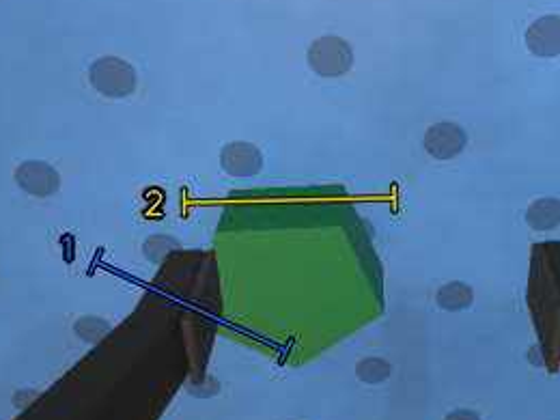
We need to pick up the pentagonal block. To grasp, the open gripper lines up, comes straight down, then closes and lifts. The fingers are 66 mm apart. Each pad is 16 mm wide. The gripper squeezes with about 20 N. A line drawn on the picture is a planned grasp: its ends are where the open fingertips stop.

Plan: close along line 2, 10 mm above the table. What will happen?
It's held firmly, and lifts cleanly.
